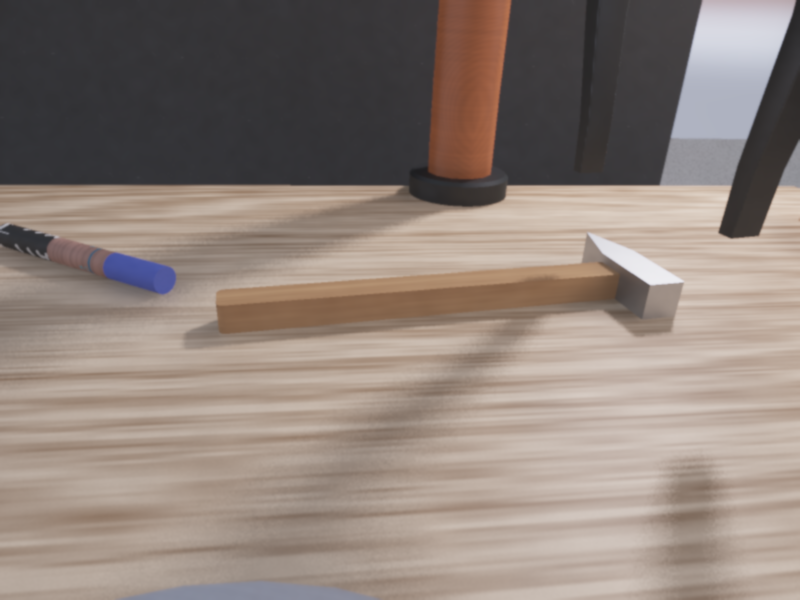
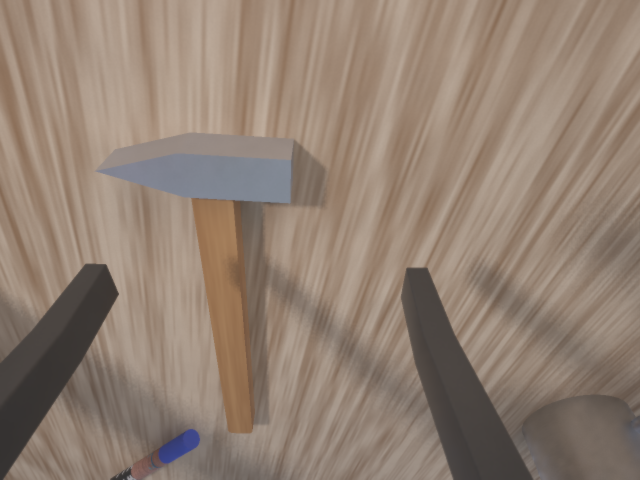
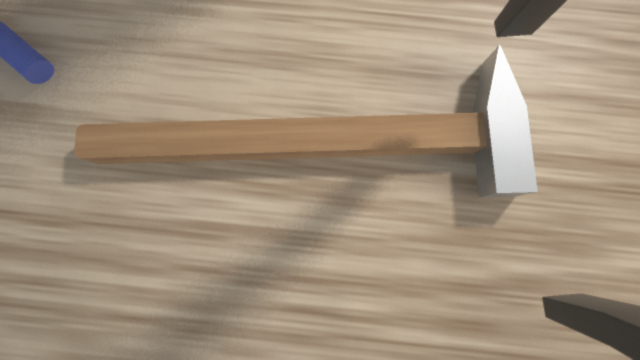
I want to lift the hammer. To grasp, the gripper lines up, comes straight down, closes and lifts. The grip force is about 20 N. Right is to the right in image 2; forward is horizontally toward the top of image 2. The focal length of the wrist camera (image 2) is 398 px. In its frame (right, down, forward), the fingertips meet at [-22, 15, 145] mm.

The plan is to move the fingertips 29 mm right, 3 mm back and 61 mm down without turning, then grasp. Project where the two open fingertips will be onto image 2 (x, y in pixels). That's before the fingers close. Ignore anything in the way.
[225, 197] and [442, 200]

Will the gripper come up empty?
Yes.

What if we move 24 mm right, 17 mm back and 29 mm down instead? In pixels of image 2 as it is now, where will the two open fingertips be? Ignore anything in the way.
[206, 262] and [441, 265]

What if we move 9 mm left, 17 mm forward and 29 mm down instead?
[106, 197] and [374, 200]

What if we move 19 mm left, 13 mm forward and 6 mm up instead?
[36, 263] and [355, 267]

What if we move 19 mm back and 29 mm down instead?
[153, 264] and [387, 267]

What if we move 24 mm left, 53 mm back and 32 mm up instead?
[61, 438] and [337, 440]

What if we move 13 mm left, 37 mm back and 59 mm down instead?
[157, 253] and [353, 255]

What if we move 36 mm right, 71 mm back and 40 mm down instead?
[248, 323] and [439, 325]

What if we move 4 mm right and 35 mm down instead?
[154, 223] and [398, 226]
